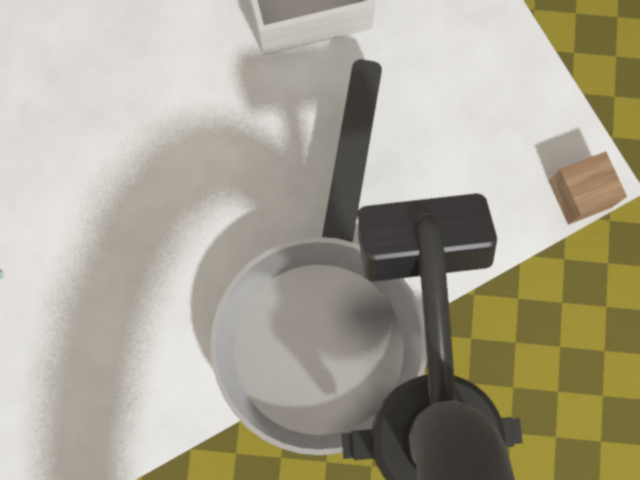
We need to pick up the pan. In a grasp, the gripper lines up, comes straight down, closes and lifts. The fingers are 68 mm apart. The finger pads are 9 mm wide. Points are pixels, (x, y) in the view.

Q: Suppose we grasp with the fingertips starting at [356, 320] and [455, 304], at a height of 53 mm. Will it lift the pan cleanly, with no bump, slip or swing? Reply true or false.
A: false
